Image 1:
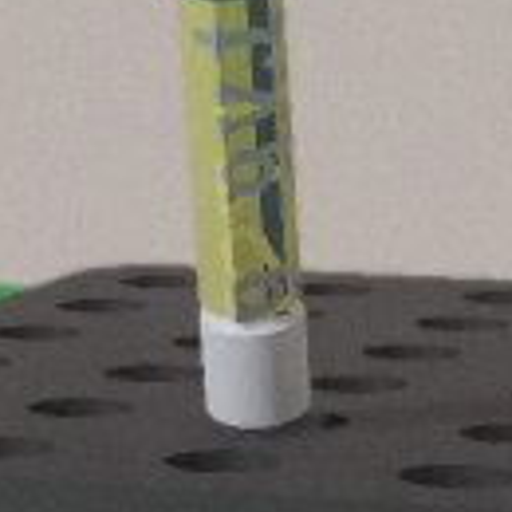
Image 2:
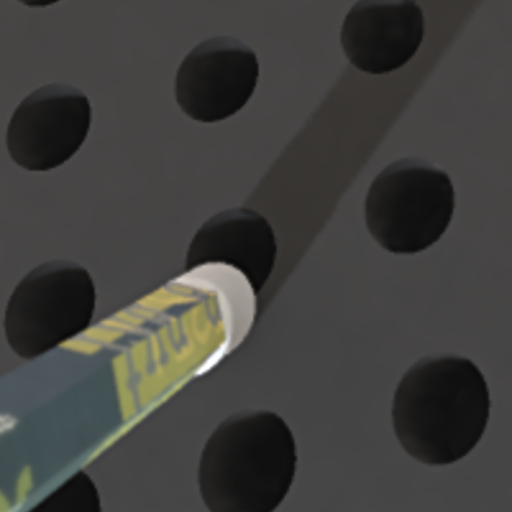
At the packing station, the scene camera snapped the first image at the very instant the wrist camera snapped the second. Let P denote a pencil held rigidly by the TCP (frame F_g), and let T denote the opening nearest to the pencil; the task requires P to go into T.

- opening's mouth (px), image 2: (230, 256)
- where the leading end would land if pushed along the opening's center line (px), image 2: (219, 308)
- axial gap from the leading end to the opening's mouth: 1 mm
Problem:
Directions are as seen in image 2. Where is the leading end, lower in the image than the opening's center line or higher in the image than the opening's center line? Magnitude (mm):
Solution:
4 mm lower
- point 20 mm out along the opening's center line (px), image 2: (144, 214)
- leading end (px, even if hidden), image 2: (215, 307)
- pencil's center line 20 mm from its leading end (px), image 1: (242, 169)
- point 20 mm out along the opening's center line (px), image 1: (295, 156)
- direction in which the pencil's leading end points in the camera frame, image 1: [0.06, 0.87, 0.49]
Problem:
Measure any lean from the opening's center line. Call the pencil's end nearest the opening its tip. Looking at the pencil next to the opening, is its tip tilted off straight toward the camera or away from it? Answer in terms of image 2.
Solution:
Its tip is tilted off away from the camera.
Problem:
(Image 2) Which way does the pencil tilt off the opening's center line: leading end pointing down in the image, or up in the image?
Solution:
up
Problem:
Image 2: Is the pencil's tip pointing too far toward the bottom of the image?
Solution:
No
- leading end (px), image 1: (259, 414)
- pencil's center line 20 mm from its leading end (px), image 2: (141, 357)
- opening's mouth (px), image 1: (293, 420)
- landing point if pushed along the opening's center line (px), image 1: (259, 428)
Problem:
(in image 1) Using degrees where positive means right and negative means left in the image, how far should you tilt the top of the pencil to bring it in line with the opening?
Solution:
3.6°
